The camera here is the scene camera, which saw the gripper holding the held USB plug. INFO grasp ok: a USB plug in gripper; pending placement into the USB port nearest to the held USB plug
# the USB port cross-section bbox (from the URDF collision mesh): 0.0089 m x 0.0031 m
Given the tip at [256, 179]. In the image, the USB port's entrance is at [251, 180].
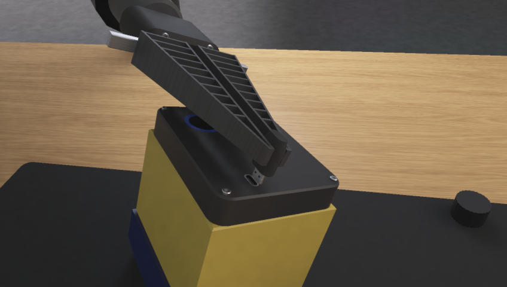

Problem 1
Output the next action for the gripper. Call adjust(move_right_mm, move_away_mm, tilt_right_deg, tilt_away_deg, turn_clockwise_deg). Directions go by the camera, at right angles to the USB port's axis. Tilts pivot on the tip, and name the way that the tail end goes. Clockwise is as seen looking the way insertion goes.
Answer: adjust(-2.4, 2.7, -8, -3, 2)
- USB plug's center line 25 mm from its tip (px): [277, 138]
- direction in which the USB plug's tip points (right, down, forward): [-0.40, 0.82, 0.40]
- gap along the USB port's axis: 2.9 mm
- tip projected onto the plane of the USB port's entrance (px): [255, 184]
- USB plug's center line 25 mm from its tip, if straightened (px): [270, 136]
